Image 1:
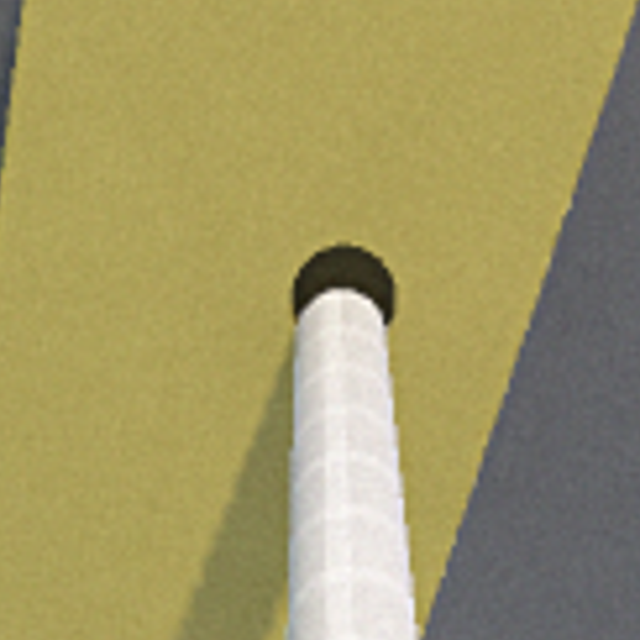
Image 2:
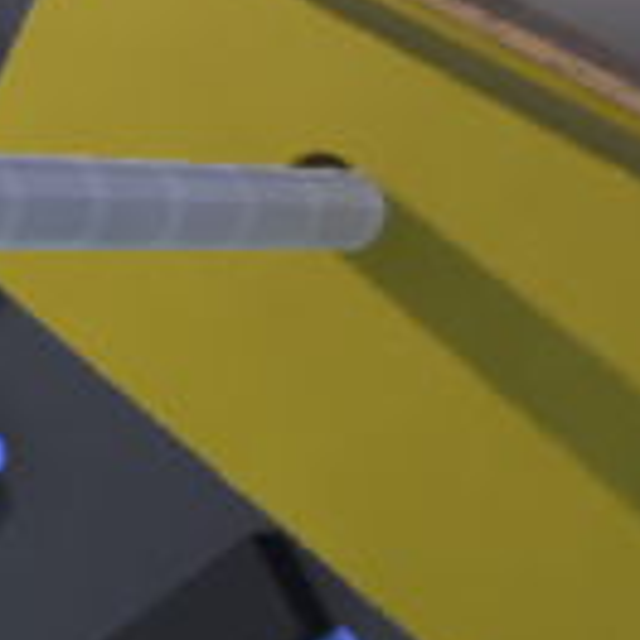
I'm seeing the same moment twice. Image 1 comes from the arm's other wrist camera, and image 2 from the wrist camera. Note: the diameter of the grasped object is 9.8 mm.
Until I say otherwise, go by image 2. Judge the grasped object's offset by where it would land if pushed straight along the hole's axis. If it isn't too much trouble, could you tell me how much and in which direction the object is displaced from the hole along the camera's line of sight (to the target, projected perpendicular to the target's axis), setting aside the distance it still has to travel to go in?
3 mm toward the camera

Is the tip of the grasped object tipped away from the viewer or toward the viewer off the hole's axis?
Toward

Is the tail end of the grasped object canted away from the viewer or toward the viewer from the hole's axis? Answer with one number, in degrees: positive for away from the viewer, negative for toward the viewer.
2

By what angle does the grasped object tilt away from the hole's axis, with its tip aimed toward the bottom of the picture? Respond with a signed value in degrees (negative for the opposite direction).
3

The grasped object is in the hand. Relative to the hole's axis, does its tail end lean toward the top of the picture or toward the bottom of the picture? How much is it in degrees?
3 deg up

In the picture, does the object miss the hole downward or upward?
It misses downward in the picture.

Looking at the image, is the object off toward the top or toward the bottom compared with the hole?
It's off toward the bottom of the image.
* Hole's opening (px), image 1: [343, 301]
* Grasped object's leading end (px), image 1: [340, 338]
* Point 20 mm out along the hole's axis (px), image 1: [339, 369]
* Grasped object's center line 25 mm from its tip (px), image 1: [343, 415]
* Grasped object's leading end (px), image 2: [344, 210]
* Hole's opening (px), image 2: [318, 199]
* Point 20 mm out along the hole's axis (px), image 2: [220, 203]
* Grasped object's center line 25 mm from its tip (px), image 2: [212, 207]
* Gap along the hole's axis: 0 mm
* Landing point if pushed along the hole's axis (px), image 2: [346, 210]
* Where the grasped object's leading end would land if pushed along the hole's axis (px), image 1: [340, 336]

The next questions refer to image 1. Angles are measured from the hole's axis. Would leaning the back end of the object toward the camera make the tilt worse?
Yes

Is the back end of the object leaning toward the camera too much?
Yes
